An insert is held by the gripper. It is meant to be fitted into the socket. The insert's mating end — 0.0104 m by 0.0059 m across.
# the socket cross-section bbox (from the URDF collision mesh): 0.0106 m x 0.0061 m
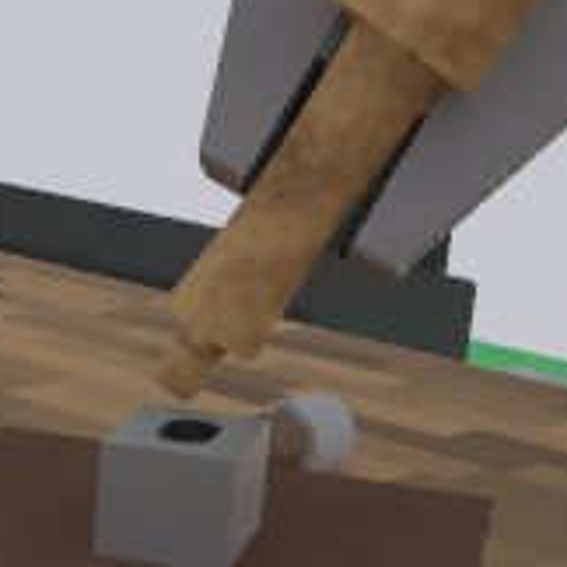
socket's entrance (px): (189,430)
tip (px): (171,387)
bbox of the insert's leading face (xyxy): [149, 373, 193, 401]
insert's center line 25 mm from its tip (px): (288,218)
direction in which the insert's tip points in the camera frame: [-0.57, 0.79, 0.23]
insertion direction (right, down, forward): [-0.09, 0.93, 0.34]
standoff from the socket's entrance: 3.6 mm
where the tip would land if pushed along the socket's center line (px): (169,415)
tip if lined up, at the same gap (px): (191,401)

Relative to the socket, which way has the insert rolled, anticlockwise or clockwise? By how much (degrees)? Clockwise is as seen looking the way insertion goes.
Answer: 0.8 deg anticlockwise

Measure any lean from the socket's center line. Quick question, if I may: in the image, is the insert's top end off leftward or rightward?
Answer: It is off 29.6° rightward.

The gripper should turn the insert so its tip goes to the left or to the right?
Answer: So the tip goes to the right.

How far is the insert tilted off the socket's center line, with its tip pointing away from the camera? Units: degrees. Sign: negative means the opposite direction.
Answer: -3.2

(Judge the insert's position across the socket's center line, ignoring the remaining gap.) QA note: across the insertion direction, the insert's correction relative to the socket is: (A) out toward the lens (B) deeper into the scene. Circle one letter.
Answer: A

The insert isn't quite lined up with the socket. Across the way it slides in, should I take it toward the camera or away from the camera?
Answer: toward

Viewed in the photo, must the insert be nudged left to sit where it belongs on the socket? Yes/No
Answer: No

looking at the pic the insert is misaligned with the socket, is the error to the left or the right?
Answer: to the left
